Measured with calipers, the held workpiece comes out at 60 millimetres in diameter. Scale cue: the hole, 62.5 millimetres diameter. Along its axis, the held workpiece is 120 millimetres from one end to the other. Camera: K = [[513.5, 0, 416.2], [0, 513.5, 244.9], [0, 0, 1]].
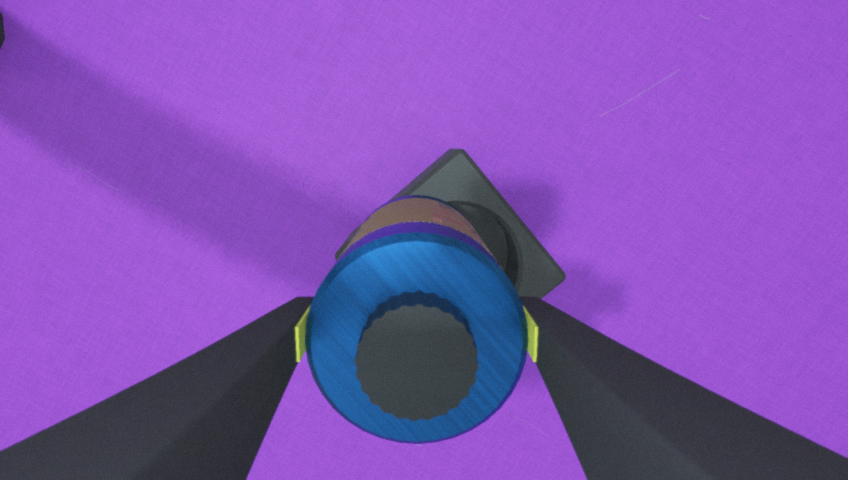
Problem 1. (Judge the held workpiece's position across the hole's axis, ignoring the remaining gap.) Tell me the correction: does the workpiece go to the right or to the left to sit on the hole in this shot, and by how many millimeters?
To the right, 18.8 millimeters

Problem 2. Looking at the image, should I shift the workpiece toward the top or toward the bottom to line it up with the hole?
Shift it toward the bottom of the image.
